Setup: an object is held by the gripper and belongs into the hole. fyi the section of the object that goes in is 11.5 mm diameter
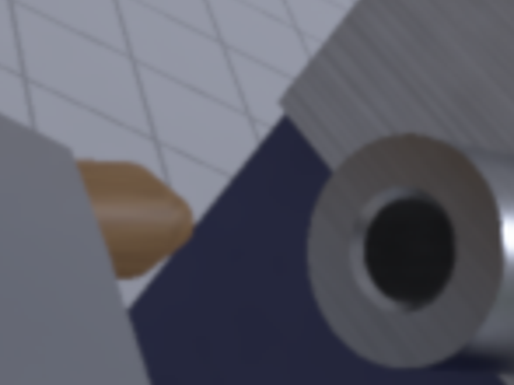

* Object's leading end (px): (175, 221)
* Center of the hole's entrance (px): (401, 249)
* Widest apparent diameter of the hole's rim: 107 px
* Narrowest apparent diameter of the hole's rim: 90 px
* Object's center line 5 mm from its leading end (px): (140, 220)
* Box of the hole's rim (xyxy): [357, 196, 447, 303]
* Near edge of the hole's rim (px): (447, 255)
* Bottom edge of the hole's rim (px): (396, 302)
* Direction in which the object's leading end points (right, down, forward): [0.78, 0.09, 0.62]
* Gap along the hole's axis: 0.033 m
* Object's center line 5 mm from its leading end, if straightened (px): (141, 216)
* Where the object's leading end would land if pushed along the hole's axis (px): (371, 248)
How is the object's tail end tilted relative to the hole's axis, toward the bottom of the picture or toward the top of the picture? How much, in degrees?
Down, 5°
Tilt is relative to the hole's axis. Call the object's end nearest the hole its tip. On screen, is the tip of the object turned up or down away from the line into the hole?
up
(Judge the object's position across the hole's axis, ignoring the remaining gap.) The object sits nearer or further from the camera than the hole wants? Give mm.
Further, 4 mm.
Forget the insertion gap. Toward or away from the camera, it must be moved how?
Toward the camera
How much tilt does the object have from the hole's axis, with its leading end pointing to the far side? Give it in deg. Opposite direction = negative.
-1
